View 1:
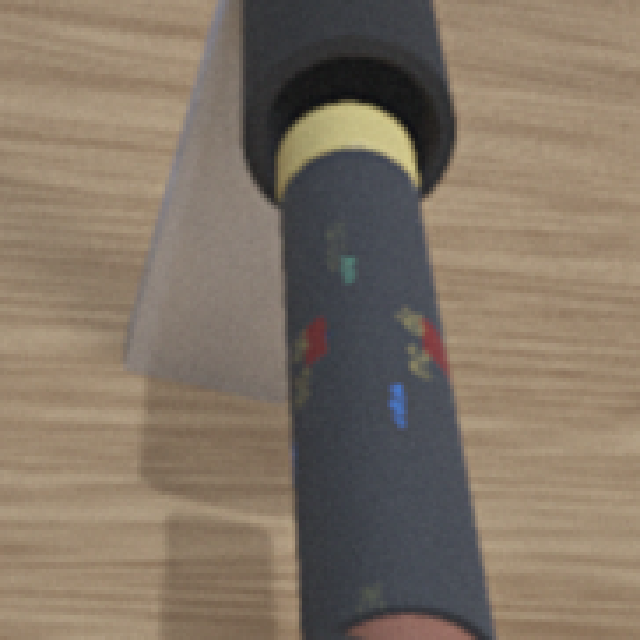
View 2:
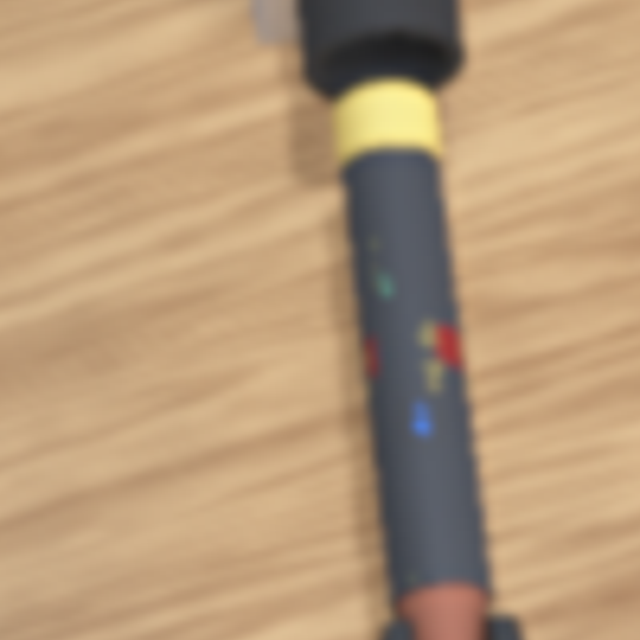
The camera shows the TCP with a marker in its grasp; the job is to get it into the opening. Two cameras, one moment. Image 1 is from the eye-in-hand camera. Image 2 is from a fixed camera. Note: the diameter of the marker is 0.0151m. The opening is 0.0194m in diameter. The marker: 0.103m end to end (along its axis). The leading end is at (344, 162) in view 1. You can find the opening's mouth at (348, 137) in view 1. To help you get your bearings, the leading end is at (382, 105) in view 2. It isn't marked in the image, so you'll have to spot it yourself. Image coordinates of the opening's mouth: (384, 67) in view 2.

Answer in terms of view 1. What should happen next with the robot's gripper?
It's lined up and straight, so push it straight in.
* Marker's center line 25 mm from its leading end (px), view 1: (358, 285)
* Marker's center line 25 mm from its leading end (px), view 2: (401, 256)
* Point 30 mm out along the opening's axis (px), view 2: (404, 248)
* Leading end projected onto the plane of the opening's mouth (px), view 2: (378, 68)
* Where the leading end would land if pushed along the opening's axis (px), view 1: (342, 135)
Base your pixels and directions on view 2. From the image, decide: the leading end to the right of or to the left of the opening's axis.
Left
